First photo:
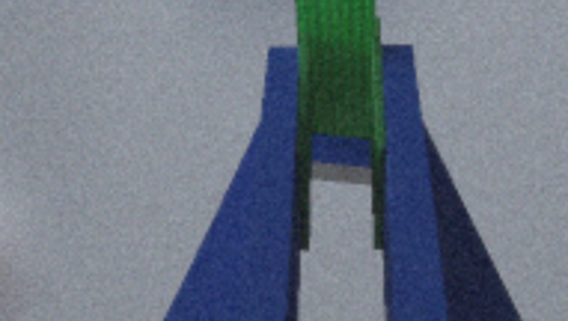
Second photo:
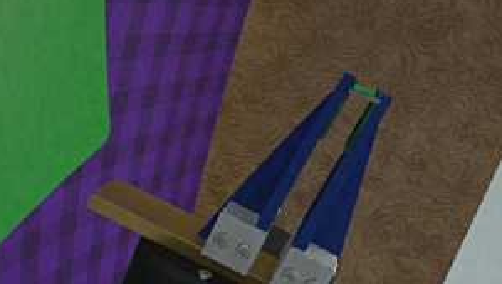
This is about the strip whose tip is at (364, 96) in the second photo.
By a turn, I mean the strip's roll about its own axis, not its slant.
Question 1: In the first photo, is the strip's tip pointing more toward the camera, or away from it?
Away

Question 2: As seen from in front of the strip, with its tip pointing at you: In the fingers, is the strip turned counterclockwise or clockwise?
Counterclockwise

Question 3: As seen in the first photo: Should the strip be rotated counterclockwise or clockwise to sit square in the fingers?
Counterclockwise
